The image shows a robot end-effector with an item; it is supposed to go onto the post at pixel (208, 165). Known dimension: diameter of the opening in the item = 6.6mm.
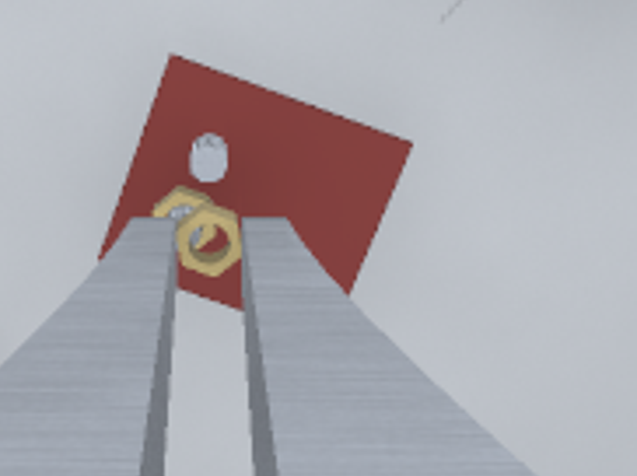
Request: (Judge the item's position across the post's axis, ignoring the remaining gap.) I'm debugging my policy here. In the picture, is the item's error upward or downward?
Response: Downward
